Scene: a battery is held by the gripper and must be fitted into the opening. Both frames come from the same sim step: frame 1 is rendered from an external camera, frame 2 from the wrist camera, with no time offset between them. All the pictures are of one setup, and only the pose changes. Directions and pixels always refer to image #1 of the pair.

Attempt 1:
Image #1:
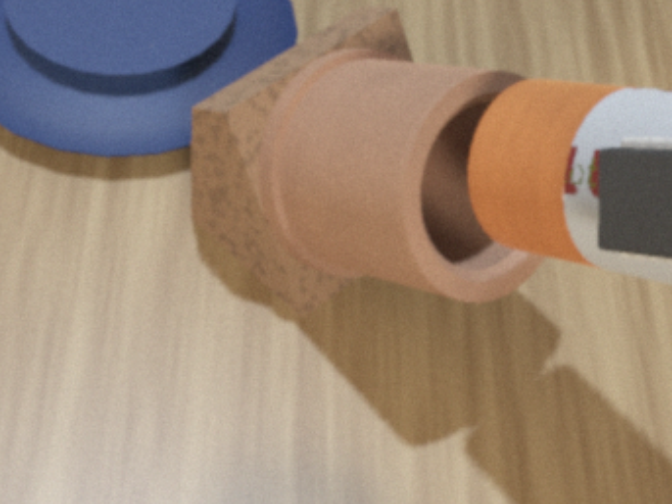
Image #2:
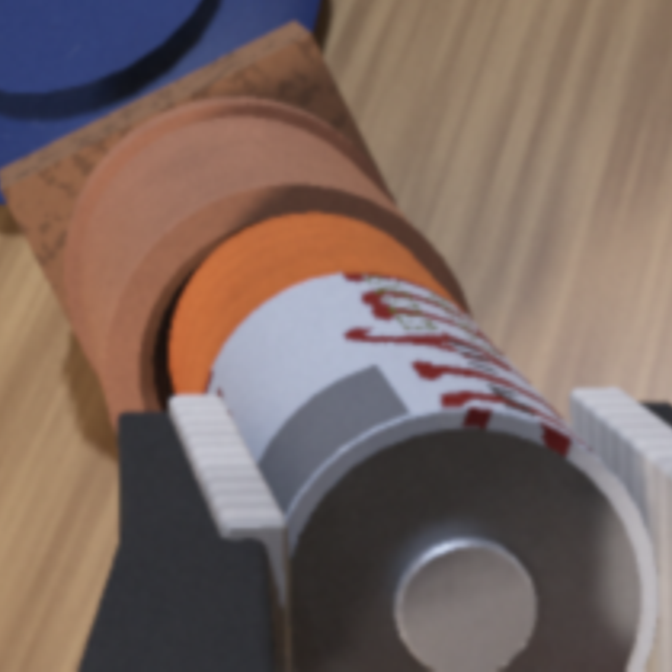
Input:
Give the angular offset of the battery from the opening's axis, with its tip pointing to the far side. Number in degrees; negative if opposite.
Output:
0.0
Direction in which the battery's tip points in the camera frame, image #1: [-0.59, -0.14, 0.79]

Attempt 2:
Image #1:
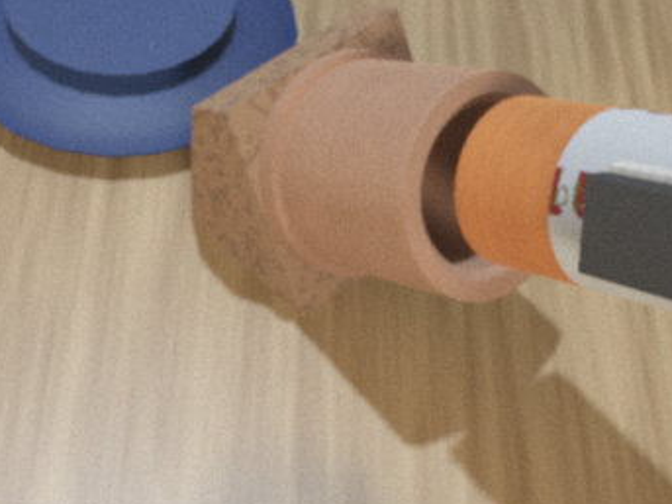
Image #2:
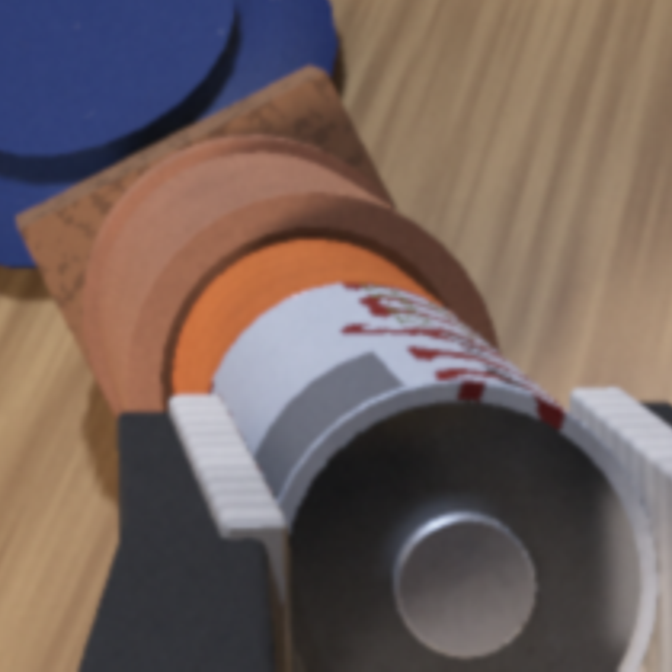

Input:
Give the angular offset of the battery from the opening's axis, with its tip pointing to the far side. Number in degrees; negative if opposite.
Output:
+0.2
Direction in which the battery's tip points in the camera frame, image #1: [-0.59, -0.15, 0.79]

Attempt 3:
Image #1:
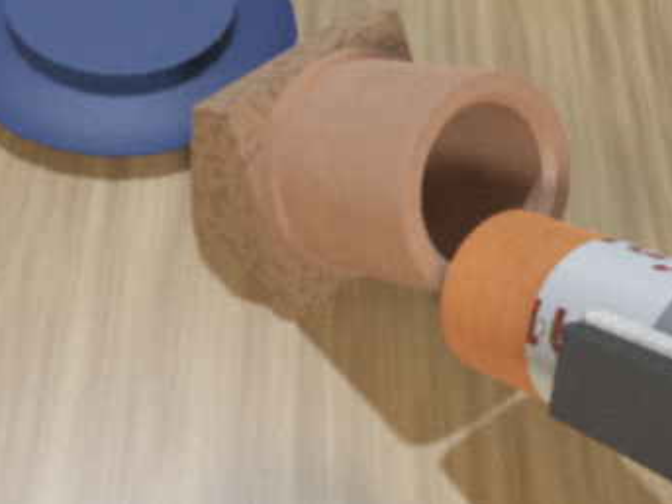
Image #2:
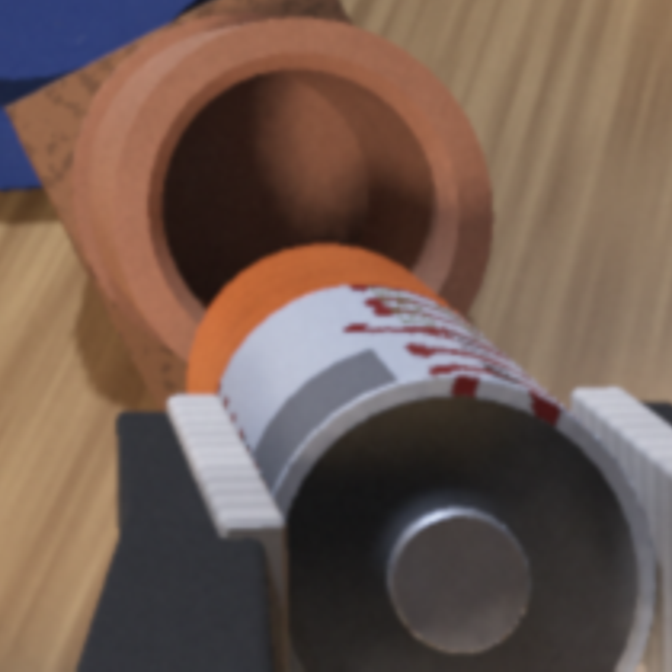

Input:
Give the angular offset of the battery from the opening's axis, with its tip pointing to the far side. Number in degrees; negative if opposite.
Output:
+1.2
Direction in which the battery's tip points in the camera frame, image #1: [-0.56, -0.22, 0.80]
